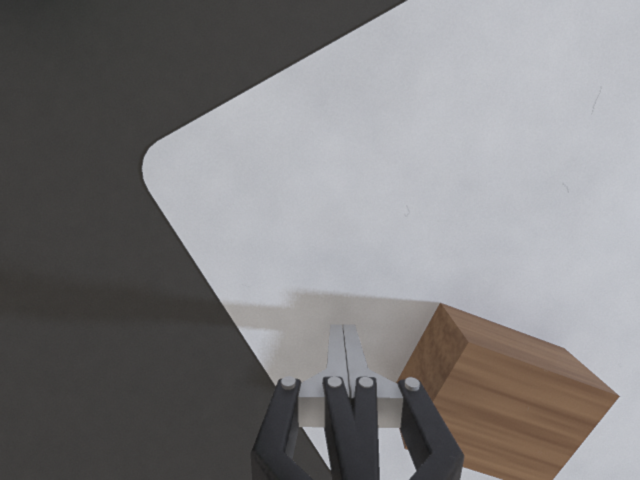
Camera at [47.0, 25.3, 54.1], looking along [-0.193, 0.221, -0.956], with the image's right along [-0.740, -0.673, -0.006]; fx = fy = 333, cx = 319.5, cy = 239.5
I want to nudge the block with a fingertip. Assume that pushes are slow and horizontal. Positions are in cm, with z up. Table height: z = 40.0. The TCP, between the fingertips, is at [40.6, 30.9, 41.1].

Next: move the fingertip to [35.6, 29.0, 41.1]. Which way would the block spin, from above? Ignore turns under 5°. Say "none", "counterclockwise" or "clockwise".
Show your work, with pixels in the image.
The push goes from [342, 336] to [448, 372].
In the image, it goes mostly right.
The center of mass is at [490, 394]. Projected to the push's height, it's at [484, 386].
The push's line passes through the center of mass.
Pushing right, through the center of mass, slides it with almost no turn.
Answer: none

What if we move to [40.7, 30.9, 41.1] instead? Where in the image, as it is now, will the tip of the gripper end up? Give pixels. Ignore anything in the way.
[339, 334]

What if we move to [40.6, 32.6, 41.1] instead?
[317, 361]
